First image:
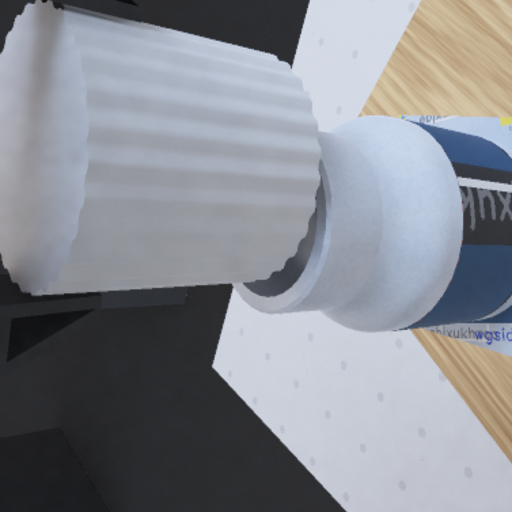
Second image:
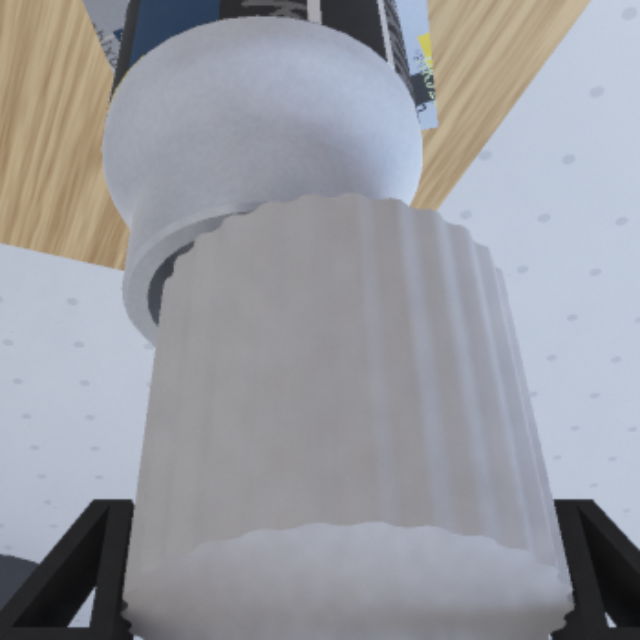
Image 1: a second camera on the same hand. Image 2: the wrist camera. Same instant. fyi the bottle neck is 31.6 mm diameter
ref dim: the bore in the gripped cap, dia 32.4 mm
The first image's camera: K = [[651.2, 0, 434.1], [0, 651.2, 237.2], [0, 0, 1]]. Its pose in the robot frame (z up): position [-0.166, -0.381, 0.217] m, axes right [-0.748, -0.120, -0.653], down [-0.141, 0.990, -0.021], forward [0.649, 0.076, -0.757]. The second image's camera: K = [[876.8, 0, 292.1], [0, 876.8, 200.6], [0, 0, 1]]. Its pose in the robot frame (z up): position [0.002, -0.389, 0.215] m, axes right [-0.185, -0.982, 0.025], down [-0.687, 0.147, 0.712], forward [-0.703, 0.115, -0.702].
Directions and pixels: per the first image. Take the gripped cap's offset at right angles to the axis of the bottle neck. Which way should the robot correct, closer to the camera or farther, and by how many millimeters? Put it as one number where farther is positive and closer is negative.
-1 mm

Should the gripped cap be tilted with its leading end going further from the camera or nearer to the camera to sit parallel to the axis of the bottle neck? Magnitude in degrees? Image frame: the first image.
0 degrees

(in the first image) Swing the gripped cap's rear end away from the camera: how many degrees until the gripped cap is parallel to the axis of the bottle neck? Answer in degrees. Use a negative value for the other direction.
0

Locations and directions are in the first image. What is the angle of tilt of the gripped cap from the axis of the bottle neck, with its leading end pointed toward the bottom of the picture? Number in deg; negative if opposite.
-1

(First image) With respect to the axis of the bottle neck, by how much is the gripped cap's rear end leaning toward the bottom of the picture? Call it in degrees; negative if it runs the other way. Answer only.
1

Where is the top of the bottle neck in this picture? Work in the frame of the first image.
(267, 218)

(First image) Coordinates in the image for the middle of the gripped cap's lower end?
(248, 168)

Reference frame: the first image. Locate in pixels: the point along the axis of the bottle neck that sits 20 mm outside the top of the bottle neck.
(147, 212)

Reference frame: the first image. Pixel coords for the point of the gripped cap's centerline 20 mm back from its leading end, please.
(122, 157)

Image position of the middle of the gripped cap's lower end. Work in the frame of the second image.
(333, 313)

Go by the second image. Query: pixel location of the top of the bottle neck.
(263, 304)

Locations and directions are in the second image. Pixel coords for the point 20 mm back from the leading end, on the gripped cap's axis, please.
(340, 489)

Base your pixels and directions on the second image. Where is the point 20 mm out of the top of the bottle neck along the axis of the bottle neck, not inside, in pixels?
(263, 469)

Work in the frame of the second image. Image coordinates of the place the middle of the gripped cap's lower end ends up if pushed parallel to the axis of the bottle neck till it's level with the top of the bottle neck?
(331, 287)

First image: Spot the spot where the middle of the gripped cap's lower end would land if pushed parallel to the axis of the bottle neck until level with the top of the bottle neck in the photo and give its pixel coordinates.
(267, 170)

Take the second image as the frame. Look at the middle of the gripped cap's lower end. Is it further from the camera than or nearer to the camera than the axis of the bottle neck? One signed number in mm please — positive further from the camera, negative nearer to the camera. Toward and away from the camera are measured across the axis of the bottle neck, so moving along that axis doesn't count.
-3
